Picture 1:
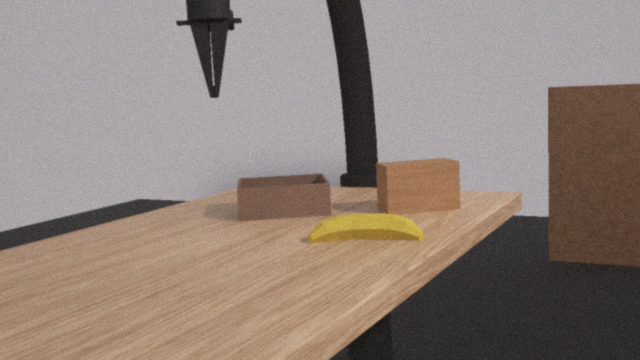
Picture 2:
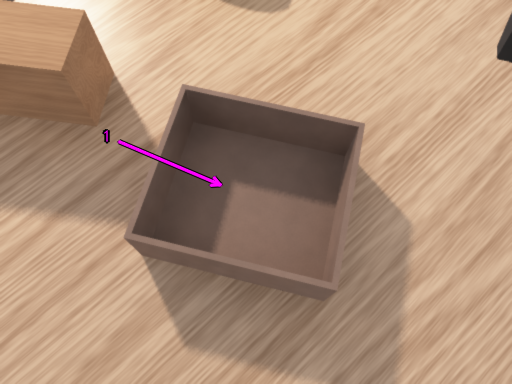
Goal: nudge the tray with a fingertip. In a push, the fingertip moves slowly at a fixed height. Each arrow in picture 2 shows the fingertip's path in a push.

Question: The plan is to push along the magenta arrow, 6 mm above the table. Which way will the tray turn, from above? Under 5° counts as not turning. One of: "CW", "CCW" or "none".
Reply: none
